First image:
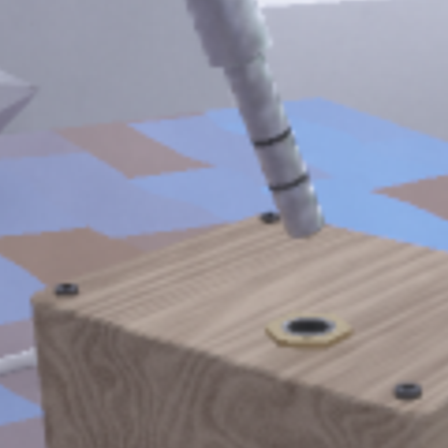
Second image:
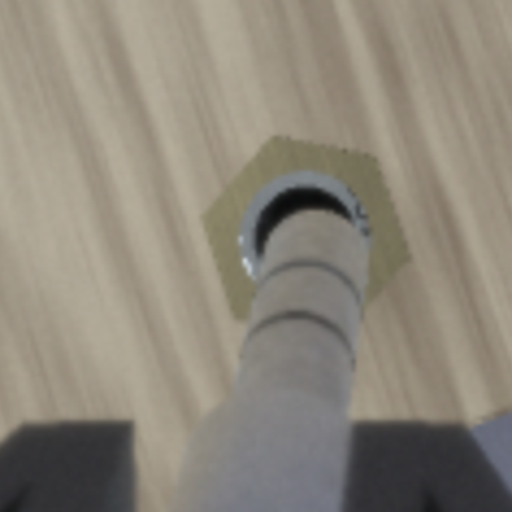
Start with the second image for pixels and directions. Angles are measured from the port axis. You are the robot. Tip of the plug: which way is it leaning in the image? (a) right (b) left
a

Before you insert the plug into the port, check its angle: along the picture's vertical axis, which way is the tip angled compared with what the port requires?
Up

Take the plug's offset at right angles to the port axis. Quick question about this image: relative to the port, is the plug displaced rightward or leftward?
It's displaced rightward.
